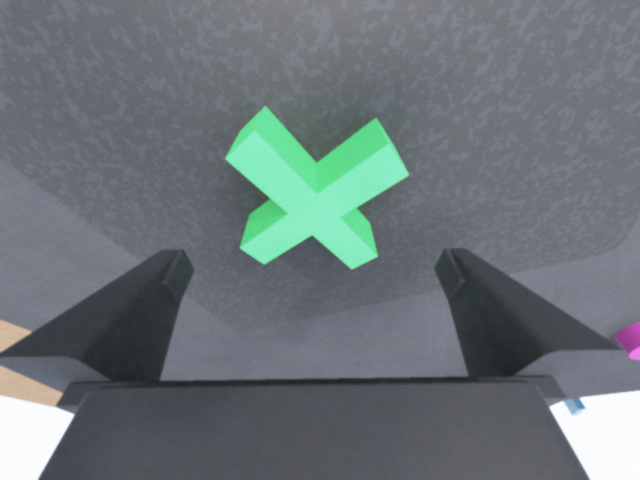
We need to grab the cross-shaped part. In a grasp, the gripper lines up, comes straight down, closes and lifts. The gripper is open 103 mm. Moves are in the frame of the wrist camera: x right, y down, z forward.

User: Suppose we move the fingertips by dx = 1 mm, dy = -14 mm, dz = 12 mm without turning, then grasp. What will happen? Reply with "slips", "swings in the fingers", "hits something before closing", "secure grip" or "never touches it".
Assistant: never touches it
